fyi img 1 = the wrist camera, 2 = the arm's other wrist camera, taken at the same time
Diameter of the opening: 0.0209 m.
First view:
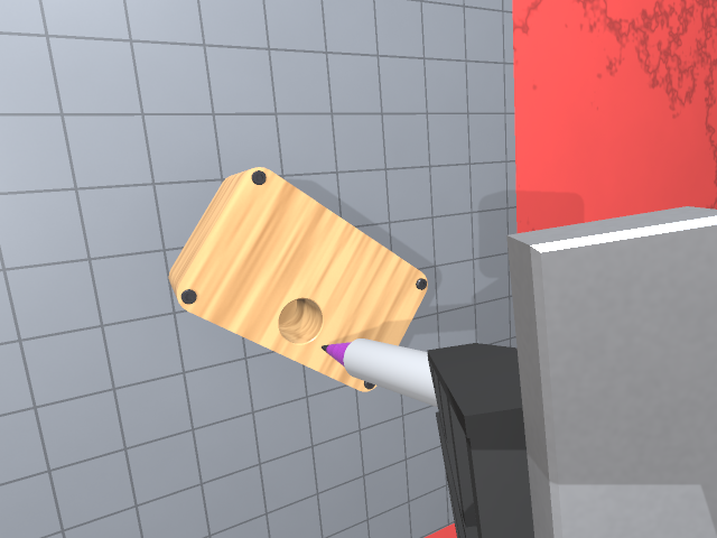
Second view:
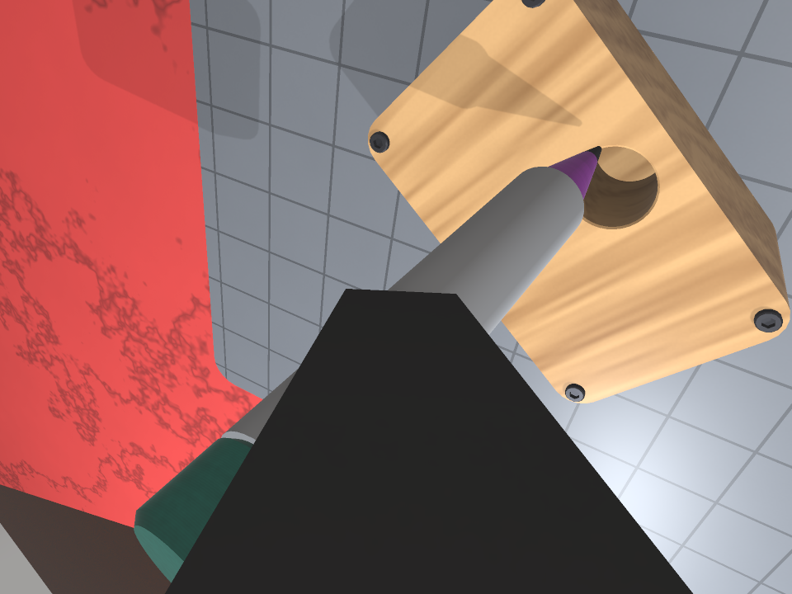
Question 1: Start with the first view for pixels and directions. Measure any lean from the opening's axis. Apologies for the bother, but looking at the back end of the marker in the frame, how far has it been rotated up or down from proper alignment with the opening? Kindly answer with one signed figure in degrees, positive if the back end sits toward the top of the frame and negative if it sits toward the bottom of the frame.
+7°
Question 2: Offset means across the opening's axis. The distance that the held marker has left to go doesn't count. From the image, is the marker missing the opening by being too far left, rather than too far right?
No
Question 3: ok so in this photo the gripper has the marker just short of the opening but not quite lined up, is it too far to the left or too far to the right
too far to the right
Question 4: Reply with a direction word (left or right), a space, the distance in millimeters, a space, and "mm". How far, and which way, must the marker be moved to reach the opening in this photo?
left 6.7 mm
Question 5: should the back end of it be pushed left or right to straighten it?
left
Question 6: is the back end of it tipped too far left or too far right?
right
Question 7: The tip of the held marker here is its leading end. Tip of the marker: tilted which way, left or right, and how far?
7° to the left
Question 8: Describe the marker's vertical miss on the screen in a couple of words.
Too far down
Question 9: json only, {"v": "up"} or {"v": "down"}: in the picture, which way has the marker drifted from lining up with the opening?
{"v": "down"}
